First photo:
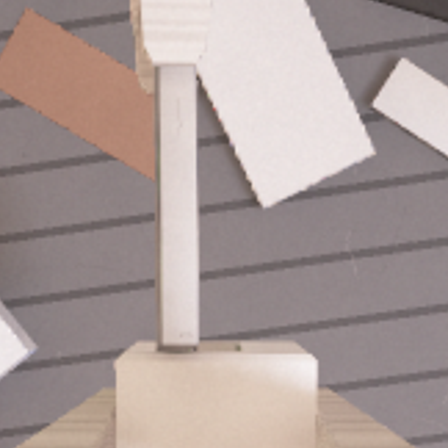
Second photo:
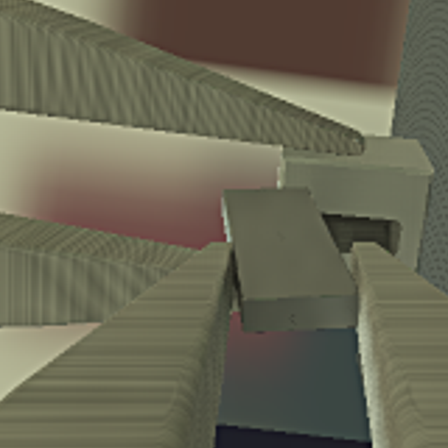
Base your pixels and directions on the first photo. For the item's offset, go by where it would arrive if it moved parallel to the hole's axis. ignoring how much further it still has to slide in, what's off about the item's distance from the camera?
it's too close
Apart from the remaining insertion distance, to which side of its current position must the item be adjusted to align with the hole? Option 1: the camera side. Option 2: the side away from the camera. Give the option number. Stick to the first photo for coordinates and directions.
2
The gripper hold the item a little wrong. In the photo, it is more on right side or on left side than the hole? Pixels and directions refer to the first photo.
Left side
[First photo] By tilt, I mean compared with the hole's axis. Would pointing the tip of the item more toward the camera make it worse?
Yes
